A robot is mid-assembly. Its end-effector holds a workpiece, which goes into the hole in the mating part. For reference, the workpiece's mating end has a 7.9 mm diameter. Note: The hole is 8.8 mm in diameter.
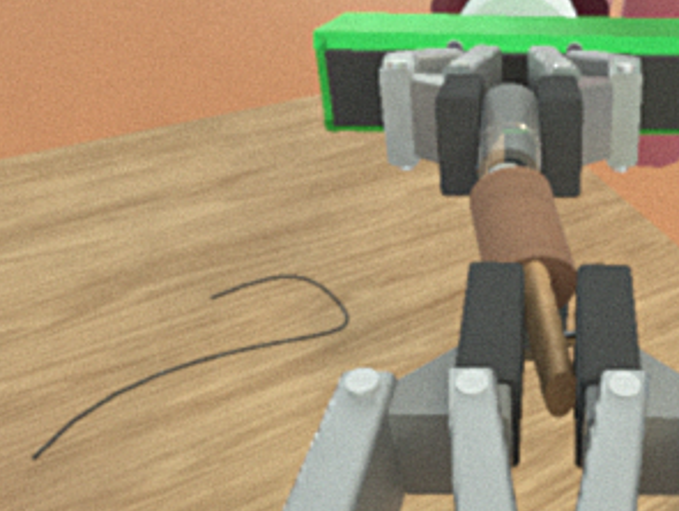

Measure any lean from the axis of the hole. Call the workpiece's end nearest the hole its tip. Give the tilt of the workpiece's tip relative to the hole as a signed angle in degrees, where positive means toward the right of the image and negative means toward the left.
-11°
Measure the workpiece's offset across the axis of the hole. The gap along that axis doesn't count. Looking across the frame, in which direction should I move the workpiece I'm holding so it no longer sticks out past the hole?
To the right.
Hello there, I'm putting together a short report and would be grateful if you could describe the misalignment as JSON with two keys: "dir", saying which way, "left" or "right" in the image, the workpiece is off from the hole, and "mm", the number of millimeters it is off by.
{"dir": "left", "mm": 1}
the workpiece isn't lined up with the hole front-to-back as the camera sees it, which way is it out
forward, toward the camera
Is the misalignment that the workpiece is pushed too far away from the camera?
No
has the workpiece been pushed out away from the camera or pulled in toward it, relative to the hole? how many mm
pulled in toward the camera, 2 mm
